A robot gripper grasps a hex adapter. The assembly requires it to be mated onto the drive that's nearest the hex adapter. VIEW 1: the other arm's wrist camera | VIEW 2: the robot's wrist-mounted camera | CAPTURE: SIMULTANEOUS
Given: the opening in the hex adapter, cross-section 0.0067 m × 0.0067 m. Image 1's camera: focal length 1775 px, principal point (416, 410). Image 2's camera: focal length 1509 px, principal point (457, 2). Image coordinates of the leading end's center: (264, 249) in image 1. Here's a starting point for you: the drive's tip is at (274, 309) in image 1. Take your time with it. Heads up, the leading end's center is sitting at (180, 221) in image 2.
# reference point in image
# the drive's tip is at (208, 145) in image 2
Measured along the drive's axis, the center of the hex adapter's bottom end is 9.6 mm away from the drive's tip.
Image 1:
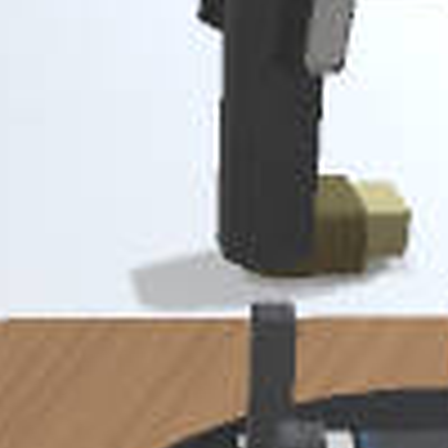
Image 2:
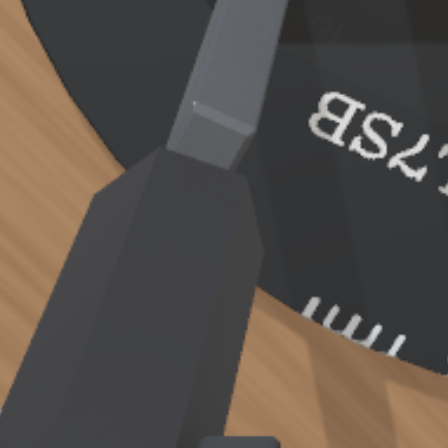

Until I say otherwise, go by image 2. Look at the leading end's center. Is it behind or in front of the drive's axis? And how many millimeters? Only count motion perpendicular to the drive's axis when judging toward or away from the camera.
Behind, 1.9 mm
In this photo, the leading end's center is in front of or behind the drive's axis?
Behind
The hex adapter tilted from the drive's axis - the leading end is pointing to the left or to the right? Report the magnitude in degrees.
Right, 1°
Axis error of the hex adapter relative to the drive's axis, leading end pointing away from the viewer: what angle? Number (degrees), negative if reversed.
0
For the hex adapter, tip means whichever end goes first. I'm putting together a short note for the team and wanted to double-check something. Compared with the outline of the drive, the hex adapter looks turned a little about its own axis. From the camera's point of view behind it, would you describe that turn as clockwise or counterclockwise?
Counterclockwise
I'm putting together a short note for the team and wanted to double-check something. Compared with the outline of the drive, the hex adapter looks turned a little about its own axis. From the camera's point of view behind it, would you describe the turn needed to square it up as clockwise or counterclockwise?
Clockwise
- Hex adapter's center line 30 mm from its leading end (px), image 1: (273, 49)
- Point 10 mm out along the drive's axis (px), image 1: (277, 247)
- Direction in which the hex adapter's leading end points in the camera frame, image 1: [-0.09, 0.86, 0.50]
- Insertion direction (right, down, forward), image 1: [-0.08, 0.86, 0.51]
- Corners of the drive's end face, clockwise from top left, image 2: (193, 110), (249, 135), (223, 181), (169, 156)
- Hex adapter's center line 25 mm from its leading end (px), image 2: (115, 422)
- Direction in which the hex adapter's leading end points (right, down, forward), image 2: [0.01, -0.41, 0.91]
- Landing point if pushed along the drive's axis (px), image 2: (198, 161)
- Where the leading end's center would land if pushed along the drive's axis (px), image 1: (261, 308)
